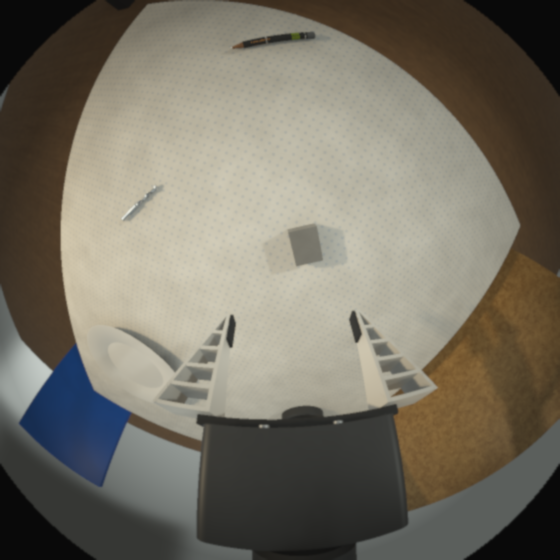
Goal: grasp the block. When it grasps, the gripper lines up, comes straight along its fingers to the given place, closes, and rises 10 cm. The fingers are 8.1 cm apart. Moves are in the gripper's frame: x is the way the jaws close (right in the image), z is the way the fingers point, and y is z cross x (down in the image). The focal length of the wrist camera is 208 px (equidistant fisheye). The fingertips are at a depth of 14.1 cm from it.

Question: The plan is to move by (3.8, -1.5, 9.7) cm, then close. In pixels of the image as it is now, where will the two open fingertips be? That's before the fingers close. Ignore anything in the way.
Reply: (285, 230) and (362, 230)

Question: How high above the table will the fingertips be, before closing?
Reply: 0.5 cm

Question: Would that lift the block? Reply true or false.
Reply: true
